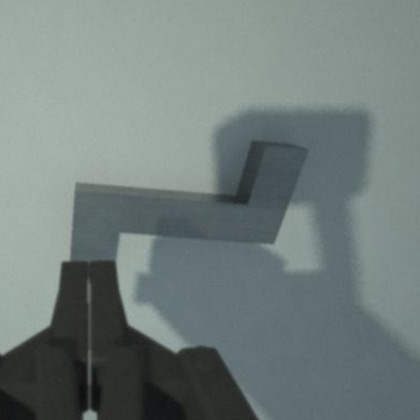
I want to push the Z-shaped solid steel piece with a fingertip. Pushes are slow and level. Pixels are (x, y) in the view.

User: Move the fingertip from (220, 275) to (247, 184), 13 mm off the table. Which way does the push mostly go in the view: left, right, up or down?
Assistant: up

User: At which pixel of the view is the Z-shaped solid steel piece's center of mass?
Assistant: (175, 213)

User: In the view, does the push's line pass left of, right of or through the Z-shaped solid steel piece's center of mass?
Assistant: Right of it

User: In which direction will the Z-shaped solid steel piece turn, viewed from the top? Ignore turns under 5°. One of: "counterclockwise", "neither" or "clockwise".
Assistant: counterclockwise
